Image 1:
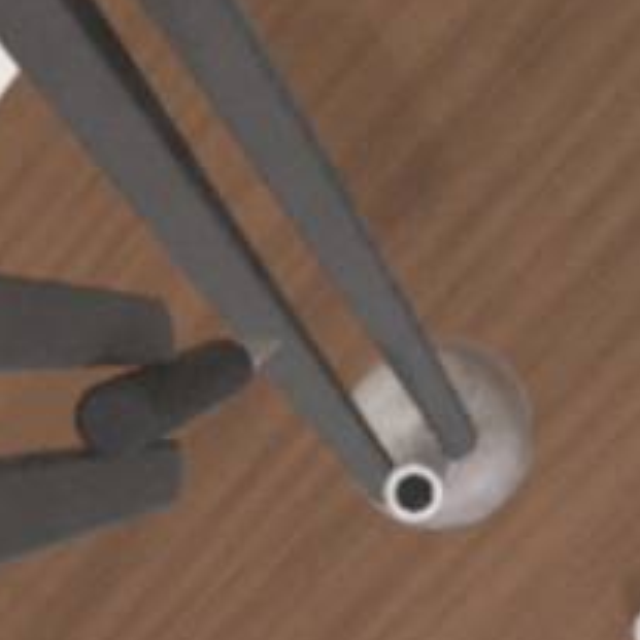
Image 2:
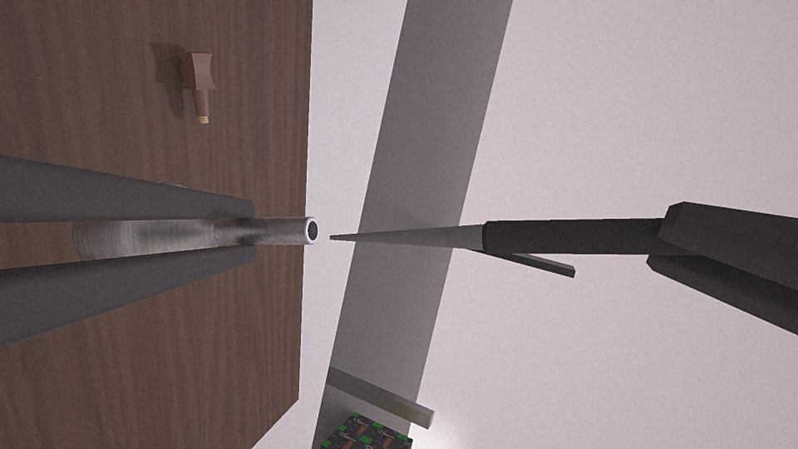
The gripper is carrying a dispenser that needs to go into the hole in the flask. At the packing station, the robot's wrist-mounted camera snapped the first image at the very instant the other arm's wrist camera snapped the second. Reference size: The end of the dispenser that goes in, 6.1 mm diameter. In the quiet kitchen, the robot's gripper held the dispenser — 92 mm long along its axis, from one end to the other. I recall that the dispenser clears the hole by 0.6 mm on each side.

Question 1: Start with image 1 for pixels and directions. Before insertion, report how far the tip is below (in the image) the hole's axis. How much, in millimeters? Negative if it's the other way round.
-29.7

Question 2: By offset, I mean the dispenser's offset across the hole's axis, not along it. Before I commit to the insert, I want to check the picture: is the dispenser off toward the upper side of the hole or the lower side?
It's off toward the upper side in the picture.

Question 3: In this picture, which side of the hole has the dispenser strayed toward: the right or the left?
It has strayed toward the left.

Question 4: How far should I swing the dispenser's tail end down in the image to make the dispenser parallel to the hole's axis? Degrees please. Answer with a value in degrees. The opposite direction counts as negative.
0

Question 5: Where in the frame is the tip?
(276, 341)

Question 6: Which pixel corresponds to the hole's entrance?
(414, 493)

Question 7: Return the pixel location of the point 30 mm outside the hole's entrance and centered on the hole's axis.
(400, 528)

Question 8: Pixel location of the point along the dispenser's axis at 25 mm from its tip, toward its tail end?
(246, 355)

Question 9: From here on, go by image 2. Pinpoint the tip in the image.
(330, 237)

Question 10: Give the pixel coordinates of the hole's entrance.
(312, 230)

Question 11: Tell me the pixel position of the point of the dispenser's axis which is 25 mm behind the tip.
(422, 237)

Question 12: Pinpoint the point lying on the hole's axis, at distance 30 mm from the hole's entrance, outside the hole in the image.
(389, 229)

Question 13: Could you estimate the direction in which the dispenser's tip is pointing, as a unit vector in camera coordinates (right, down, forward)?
[-0.95, 0.01, 0.30]

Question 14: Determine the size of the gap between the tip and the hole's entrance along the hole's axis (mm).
25.6

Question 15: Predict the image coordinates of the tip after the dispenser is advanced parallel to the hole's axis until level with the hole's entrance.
(249, 237)

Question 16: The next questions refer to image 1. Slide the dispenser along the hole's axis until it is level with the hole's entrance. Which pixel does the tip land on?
(301, 329)

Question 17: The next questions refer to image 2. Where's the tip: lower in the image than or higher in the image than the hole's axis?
lower

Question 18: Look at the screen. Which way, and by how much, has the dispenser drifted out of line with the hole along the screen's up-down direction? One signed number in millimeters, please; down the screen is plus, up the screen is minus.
+2.2 mm

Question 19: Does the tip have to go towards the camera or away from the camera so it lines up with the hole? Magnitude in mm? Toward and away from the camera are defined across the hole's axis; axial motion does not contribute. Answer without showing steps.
35.0 mm away

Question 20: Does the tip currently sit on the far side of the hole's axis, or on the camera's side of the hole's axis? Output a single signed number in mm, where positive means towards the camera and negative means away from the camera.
35.0

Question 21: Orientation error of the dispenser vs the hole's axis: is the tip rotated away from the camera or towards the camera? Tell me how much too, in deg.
0 deg
